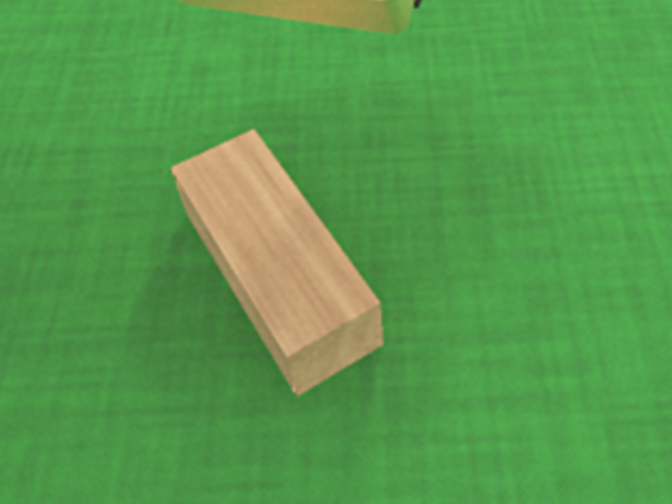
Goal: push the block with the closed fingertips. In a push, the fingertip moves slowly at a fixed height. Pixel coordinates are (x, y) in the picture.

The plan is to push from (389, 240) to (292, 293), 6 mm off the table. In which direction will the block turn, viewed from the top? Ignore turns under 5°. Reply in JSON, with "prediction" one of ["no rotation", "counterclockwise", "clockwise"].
{"prediction": "clockwise"}
